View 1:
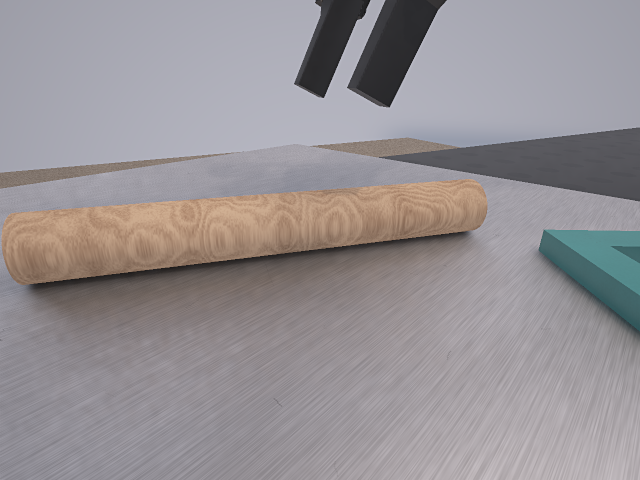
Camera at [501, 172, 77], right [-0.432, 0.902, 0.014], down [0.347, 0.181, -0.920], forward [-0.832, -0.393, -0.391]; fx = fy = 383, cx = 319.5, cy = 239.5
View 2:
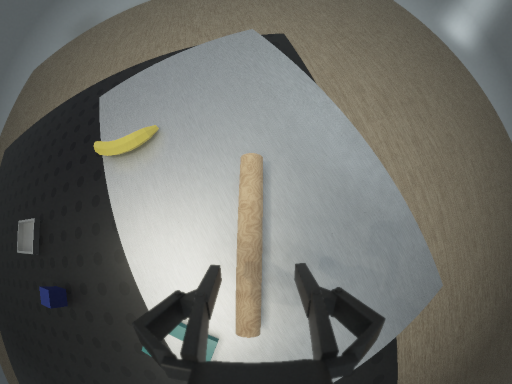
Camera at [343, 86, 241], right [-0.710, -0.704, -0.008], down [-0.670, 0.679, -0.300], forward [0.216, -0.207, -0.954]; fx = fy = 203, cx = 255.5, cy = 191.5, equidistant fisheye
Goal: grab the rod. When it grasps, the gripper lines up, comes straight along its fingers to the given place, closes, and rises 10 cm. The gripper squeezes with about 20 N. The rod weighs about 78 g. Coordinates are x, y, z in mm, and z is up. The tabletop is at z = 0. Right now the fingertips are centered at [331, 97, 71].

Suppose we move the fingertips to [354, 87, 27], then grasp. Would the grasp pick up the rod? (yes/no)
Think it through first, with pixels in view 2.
Open fingertips: [220, 246] and [278, 246]
Their height above the table: 27 mm
Way in: clear.
The fingers overlap it by 5 mm from their tips.
They meet a corner or a slope.
That's too steep for friction to hold.
Answer: no

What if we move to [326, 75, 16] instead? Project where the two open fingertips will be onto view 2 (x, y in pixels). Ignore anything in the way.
[247, 257] and [302, 255]

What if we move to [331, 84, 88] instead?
[229, 263] and [310, 260]

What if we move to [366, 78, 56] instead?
[213, 229] and [279, 229]
